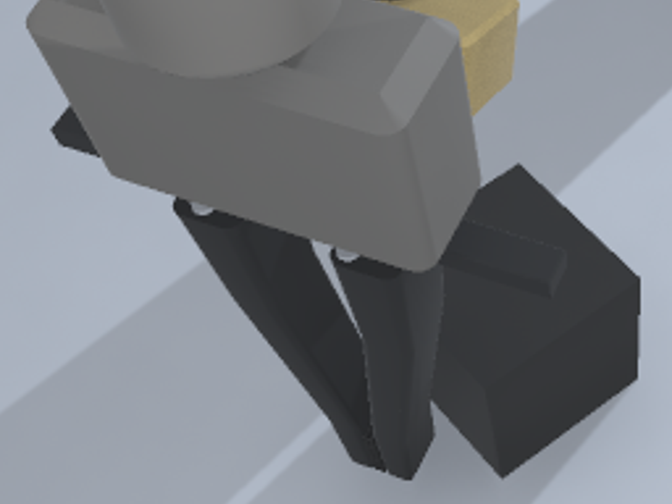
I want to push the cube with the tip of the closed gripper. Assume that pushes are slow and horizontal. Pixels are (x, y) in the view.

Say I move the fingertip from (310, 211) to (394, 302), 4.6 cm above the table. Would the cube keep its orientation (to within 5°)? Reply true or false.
false
